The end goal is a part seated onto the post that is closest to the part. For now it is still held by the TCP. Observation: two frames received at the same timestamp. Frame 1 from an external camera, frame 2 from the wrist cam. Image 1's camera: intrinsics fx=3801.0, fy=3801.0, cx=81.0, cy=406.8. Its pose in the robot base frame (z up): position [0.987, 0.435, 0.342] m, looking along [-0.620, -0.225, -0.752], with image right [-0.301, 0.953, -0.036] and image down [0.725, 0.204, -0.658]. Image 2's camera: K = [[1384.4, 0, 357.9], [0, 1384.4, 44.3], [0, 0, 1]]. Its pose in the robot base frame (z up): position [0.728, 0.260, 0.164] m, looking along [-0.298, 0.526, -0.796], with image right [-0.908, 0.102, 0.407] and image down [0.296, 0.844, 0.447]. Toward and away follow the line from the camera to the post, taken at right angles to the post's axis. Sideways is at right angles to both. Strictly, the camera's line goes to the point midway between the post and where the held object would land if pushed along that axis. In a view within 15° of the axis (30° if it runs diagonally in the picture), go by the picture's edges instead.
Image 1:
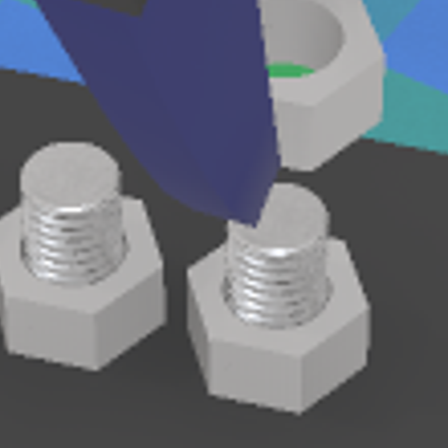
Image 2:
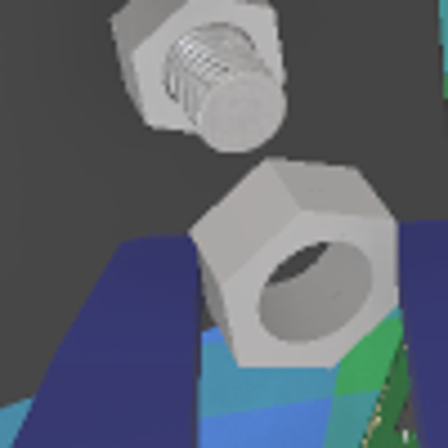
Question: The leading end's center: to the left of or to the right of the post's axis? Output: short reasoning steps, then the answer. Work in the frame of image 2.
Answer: Leading end at [280, 236], post at [243, 113]
Gap along the axis ≈ 22.1 mm
Pushed straight on, it lands at [214, 135]
Its miss has a component of 35.6 px to the left
Scale that way ≈ 8.27 px/mm
Offset = 35.6 / 8.27 = 4.3 mm
Final answer: left
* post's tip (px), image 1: [277, 216]
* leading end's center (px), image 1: [282, 104]
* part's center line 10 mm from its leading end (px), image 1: [284, 37]
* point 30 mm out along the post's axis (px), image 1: [277, 24]
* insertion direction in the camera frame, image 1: [0.04, 0.66, 0.75]
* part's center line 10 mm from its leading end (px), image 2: [315, 291]
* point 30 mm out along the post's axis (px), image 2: [341, 253]
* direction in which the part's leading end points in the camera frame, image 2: [-0.41, -0.46, 0.79]
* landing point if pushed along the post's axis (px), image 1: [281, 243]
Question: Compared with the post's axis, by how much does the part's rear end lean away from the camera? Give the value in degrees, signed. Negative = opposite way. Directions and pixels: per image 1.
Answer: 0
